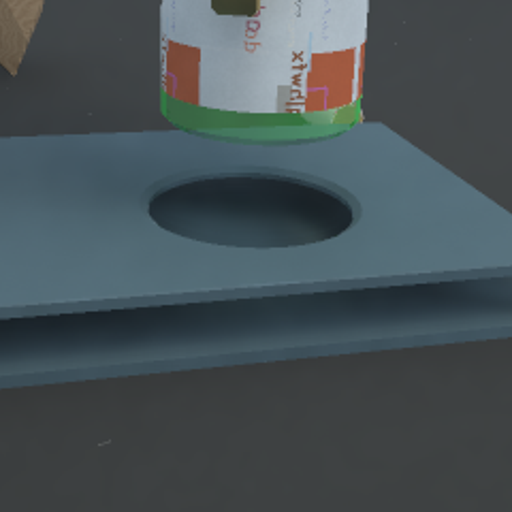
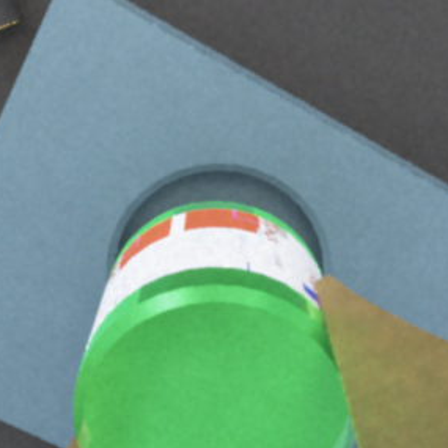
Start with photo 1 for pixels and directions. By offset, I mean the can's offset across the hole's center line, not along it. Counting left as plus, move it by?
1.5 mm
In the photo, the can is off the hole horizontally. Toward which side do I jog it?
The left side
